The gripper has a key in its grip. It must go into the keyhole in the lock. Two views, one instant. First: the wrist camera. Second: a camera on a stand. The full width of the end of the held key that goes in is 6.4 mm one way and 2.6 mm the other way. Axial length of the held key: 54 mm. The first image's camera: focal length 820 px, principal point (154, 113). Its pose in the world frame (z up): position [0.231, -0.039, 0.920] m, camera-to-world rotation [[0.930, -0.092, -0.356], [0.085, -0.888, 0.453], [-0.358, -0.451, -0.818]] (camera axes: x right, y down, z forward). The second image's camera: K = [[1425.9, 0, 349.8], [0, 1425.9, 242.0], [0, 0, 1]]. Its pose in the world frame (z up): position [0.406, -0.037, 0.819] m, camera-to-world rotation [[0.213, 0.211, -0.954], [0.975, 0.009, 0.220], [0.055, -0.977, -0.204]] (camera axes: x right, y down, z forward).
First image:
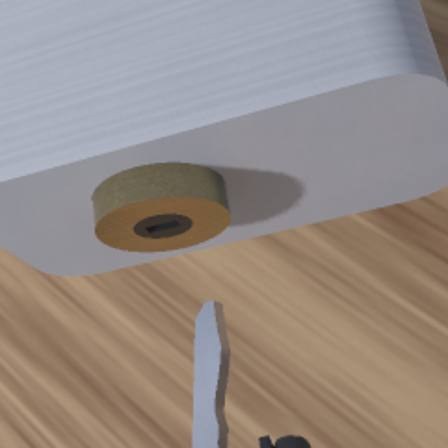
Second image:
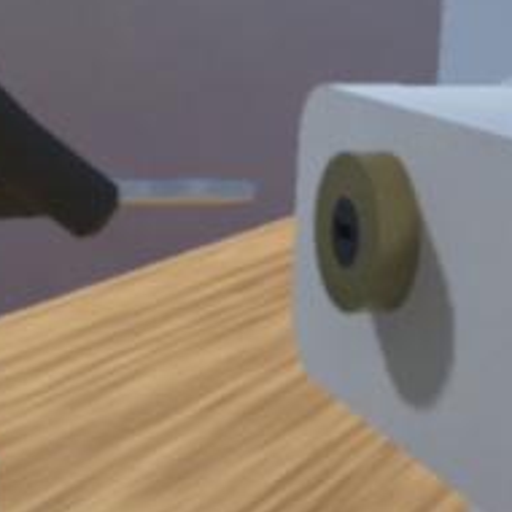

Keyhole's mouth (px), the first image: (163, 226)
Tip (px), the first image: (213, 302)
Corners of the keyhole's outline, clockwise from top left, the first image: (144, 227), (176, 219), (181, 225), (150, 232)
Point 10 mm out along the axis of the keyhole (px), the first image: (168, 272)
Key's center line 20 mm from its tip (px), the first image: (212, 420)
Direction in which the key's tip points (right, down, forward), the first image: [0.04, -0.89, 0.45]
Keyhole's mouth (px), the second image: (345, 232)
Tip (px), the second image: (253, 190)
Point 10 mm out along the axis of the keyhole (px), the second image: (291, 234)
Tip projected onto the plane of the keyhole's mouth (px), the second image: (374, 188)
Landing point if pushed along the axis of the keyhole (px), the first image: (198, 196)
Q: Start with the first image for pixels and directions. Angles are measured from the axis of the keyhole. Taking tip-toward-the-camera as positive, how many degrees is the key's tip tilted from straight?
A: 3.4 degrees
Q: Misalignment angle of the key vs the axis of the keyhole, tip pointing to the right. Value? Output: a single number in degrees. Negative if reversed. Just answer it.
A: 8.6
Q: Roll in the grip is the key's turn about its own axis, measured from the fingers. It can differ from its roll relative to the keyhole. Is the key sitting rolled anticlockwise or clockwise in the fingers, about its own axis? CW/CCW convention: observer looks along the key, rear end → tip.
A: Anticlockwise
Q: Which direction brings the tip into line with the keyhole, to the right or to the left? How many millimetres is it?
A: Left, 7.8 mm
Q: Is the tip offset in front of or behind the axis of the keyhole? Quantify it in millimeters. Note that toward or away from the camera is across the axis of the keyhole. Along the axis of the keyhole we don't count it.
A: In front, 12.5 mm
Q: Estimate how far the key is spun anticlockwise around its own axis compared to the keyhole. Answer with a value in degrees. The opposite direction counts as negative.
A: 21.7
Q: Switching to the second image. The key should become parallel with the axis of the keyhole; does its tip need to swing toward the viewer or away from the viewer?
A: Away
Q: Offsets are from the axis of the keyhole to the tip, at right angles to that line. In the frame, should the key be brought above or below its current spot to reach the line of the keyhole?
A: Below
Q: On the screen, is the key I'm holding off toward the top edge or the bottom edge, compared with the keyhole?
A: top
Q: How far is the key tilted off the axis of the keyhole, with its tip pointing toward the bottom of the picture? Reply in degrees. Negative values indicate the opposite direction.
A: 1.1
